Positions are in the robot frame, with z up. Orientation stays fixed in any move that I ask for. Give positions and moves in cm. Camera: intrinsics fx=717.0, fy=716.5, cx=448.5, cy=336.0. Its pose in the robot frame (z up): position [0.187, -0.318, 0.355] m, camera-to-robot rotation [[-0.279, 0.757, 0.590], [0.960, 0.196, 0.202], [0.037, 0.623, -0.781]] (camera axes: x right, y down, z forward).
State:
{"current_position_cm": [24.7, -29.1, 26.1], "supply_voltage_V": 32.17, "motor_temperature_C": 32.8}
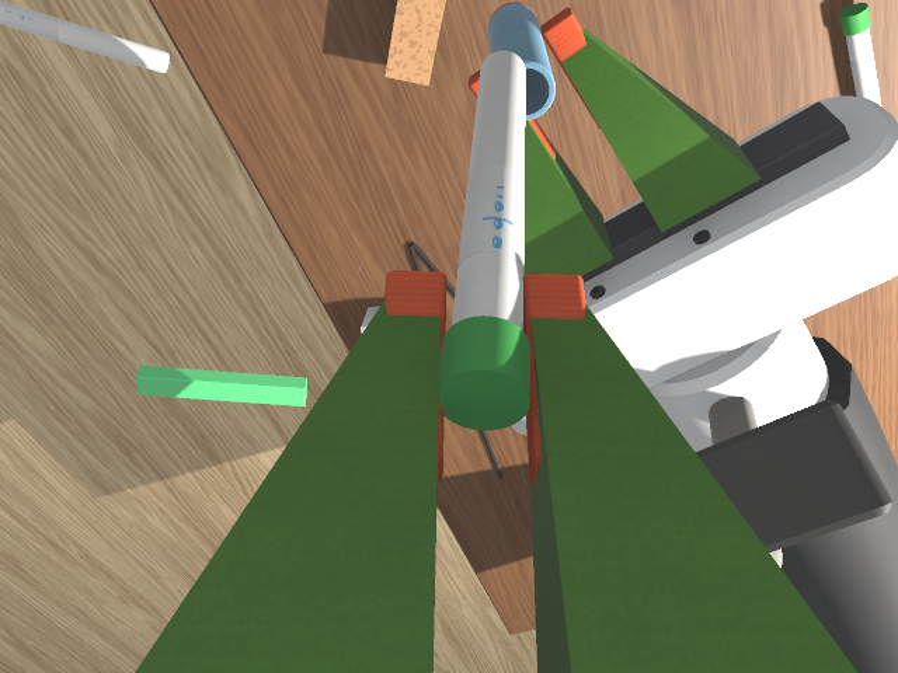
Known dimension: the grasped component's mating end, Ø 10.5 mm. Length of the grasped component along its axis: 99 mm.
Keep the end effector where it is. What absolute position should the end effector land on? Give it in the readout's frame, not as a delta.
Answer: [24.7, -29.1, 26.1]
